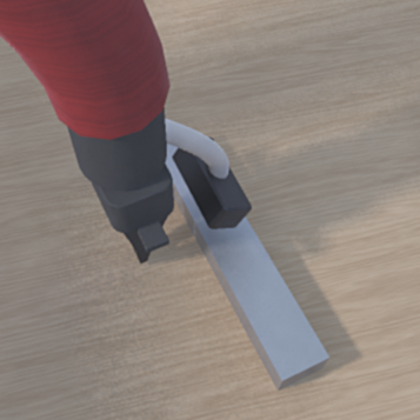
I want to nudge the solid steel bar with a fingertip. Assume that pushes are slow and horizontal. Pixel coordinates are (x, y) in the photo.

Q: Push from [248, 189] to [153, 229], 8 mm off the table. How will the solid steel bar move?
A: It slides, and turns counterclockwise by about 35° (seen from above).
